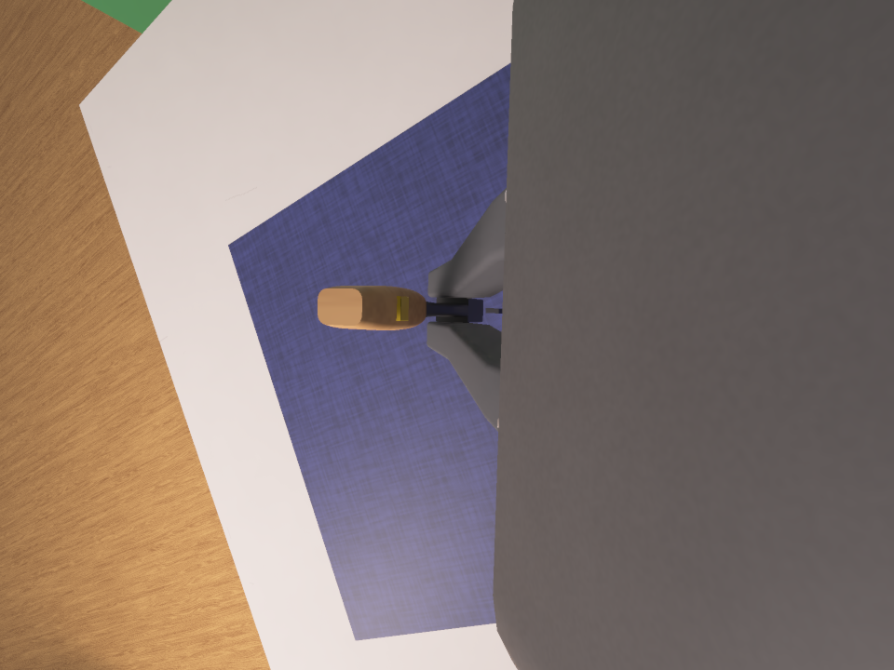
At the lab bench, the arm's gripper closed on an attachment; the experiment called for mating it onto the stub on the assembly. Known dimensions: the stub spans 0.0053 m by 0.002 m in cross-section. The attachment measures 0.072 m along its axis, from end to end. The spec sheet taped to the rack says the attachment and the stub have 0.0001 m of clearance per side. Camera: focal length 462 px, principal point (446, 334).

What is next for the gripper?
It's lined up and straight, so slide it straight on.

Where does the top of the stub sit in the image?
(492, 310)

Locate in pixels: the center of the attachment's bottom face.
(468, 310)

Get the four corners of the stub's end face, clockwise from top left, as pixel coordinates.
(485, 308), (498, 308), (498, 313), (485, 313)

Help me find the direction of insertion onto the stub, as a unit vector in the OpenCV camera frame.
[0.40, -0.05, 0.92]

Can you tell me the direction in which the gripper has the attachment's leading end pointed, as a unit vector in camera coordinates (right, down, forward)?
[0.40, -0.04, 0.92]

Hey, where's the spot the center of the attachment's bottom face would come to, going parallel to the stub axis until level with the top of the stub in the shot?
(492, 310)

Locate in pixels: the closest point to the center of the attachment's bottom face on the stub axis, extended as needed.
(468, 310)
